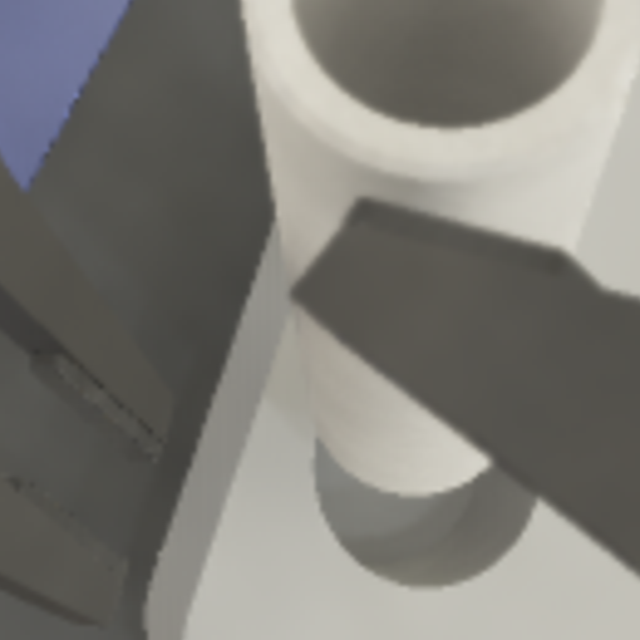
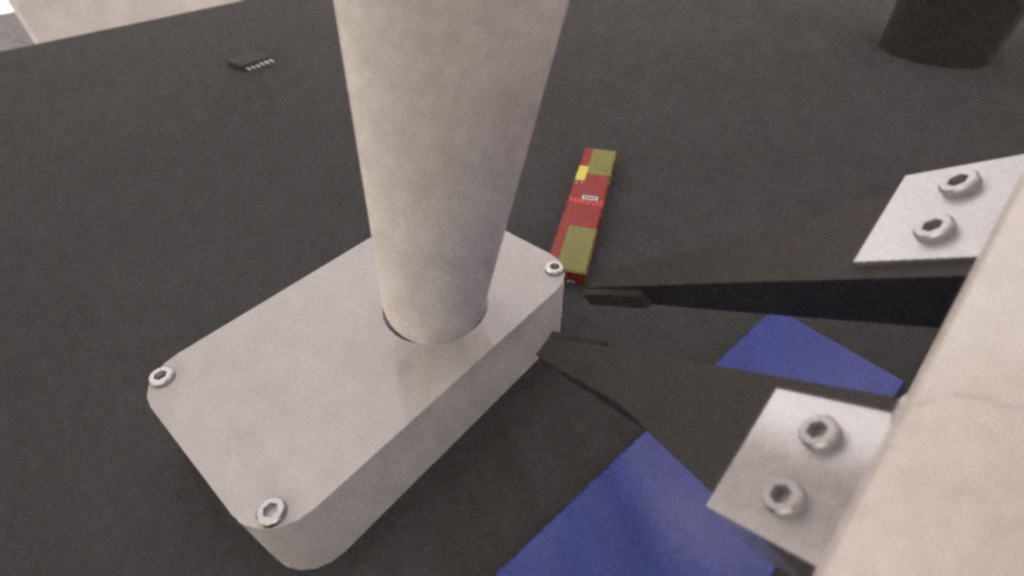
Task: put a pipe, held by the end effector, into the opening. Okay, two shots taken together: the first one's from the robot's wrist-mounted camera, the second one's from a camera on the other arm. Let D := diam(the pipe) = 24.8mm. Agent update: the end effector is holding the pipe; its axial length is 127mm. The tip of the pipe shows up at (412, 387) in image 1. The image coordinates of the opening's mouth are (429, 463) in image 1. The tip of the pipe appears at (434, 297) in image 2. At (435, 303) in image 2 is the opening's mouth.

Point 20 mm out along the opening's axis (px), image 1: (484, 479)
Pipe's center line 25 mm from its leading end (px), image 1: (416, 341)
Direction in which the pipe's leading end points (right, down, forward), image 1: [0.06, 0.39, 0.92]
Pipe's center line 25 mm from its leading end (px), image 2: (437, 244)
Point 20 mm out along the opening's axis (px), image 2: (426, 248)
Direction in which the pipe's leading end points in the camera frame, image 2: [-0.16, 0.44, 0.88]
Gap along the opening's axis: 1.4 cm
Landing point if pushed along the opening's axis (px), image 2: (440, 335)
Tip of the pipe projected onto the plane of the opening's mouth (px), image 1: (377, 380)
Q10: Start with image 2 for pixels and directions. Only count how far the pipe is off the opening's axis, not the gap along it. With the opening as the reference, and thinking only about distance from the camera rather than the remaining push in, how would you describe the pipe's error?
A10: Closer to the camera than the target
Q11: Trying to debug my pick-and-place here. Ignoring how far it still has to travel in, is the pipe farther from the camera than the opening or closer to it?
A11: Closer
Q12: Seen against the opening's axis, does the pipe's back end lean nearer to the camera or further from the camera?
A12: Nearer
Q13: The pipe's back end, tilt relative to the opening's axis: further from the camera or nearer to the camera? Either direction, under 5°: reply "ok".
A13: Nearer
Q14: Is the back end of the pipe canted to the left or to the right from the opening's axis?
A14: Right
